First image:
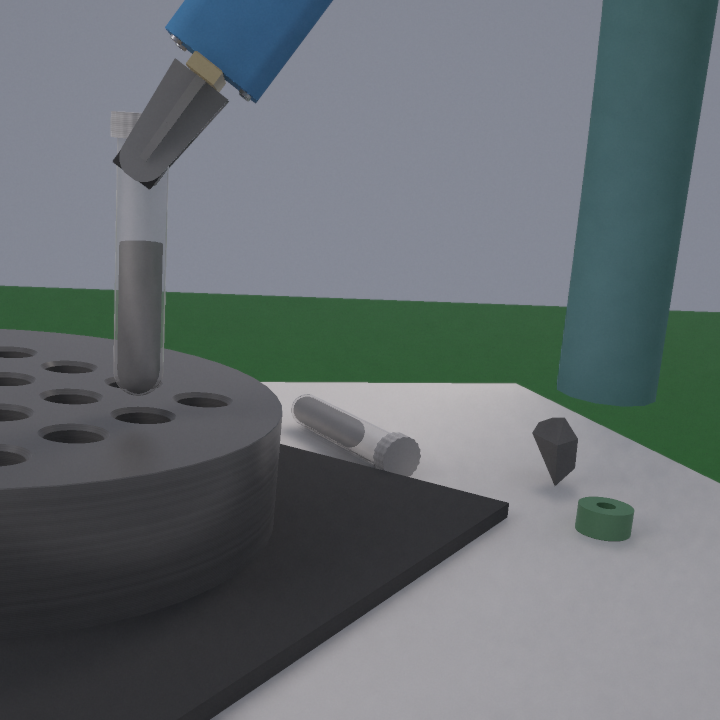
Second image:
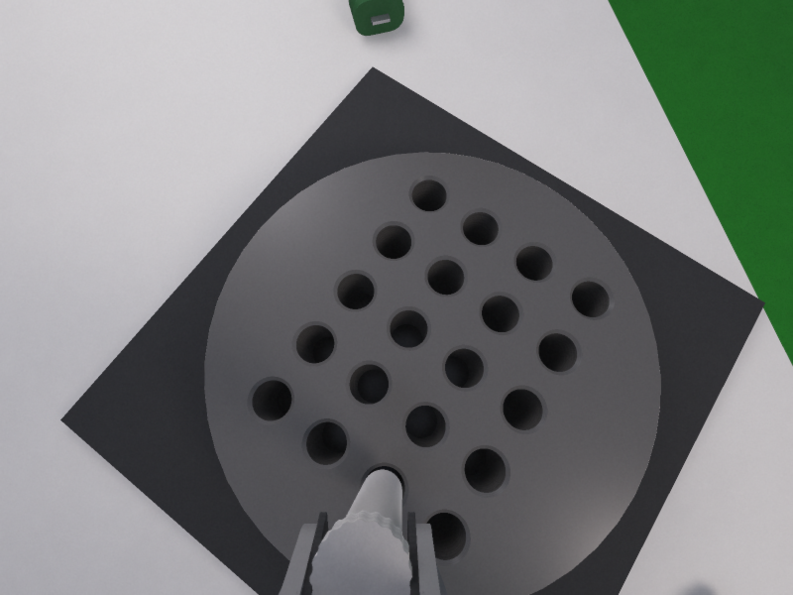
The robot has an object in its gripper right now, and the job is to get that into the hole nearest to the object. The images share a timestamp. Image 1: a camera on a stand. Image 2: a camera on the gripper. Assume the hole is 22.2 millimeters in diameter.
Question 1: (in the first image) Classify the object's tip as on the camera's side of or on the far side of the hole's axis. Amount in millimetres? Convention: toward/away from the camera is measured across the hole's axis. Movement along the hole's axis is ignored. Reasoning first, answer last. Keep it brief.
The first image: tip at (138, 394), hole at (143, 415)
The second image: tip at (383, 487), hole at (384, 489)
Let g be the gap along the axis, d the offset away from the first image's camera, and s the offset to the right in the first image
s ≈ -2.6 mm
In the first image it looks 8.1 mm out along the axis: 0.96 g + 0.26 d = 8.1
In the second image it looks -0.6 mm across the axis (right is positive): 0.98 d + 0.21 s = -0.6
Solving: g = 8.5 mm, d = -0.1 mm
Final answer: 0.1 mm to the camera's side
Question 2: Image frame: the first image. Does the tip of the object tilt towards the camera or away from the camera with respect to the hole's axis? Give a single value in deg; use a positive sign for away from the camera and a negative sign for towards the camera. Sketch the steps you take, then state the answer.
If it were straight, the object would be seen about 76° from end-on
It's seen about 75° from end-on
Its tail end leans 76 - 75 = 1° towards the camera, so its tip points away from the camera
Final answer: 1
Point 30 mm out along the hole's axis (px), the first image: (147, 342)
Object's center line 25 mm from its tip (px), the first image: (139, 333)
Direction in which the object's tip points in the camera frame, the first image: [-0.06, 0.97, 0.21]
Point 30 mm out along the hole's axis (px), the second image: (382, 504)
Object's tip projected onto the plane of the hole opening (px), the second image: (383, 484)
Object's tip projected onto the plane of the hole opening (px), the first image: (136, 414)
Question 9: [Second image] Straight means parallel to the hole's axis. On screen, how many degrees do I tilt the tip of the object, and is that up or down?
2°, up
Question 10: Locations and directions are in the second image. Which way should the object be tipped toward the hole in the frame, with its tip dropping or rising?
rising
